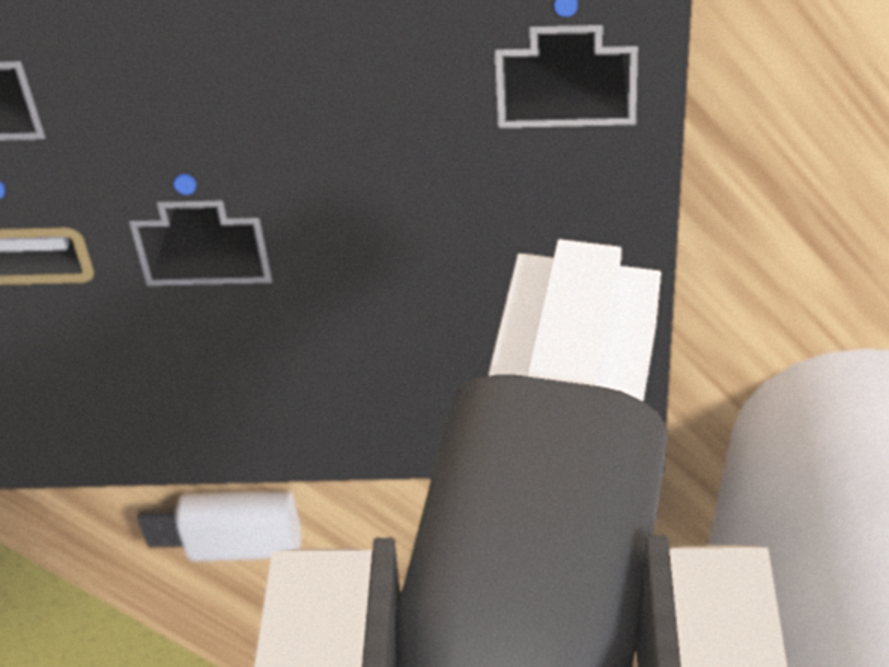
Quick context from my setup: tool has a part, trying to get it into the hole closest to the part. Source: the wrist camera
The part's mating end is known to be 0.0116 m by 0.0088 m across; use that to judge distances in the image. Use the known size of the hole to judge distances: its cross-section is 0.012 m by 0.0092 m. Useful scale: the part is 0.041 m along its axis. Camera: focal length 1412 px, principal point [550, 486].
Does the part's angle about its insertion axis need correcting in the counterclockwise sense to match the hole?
Yes.
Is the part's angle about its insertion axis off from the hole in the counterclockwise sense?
No.
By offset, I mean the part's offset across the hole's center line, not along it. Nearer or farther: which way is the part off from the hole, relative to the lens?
Farther
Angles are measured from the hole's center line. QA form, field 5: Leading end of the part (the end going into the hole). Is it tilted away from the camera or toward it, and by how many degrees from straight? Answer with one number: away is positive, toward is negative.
-9°
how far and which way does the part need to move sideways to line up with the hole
1.0 mm left
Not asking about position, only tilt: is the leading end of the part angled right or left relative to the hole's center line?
right
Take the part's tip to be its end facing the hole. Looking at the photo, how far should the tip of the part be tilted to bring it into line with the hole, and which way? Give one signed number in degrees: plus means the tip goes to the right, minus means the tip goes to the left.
-11°
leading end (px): [588, 287]
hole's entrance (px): [566, 87]
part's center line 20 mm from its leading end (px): [548, 485]
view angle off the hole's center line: 31 degrees
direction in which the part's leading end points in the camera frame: [0.17, -0.82, 0.54]
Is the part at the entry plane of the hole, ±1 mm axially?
no
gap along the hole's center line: 26.7 mm
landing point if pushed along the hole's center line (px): [578, 113]
